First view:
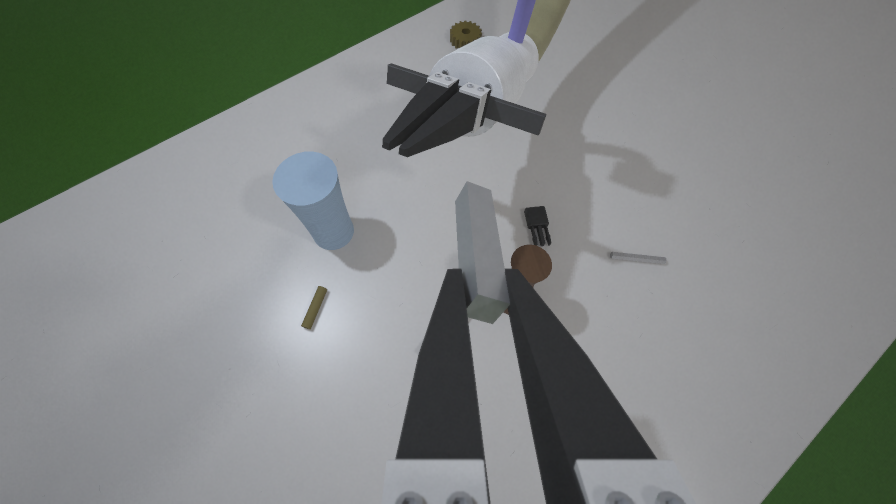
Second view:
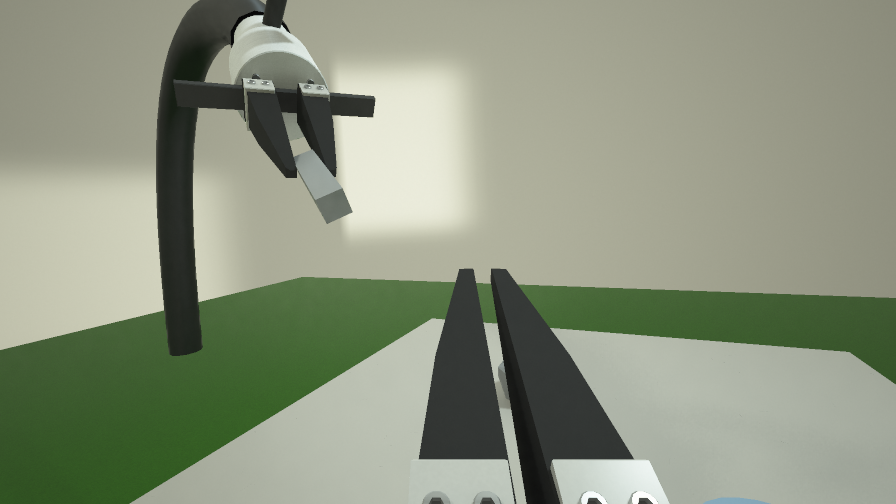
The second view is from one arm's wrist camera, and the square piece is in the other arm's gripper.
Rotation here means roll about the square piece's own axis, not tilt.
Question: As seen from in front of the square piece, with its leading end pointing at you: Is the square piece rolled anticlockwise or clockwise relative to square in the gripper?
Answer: anticlockwise
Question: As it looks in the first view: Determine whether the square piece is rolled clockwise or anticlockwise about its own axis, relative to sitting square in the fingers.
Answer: clockwise
